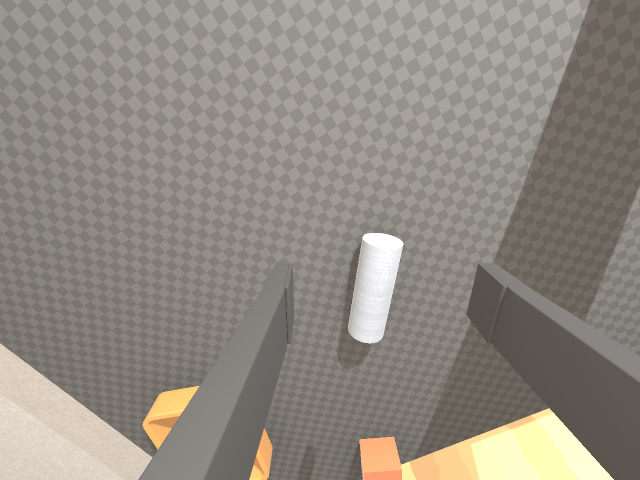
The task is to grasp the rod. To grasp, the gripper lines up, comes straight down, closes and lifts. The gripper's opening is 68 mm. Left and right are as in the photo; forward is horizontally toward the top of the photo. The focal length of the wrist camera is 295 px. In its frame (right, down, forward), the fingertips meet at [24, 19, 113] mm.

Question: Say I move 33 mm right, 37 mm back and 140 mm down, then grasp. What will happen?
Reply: It's held firmly, and lifts cleanly.

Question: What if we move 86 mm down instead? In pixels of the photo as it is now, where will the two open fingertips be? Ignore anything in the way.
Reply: [303, 218] and [408, 218]

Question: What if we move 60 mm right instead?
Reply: [450, 289] and [627, 289]
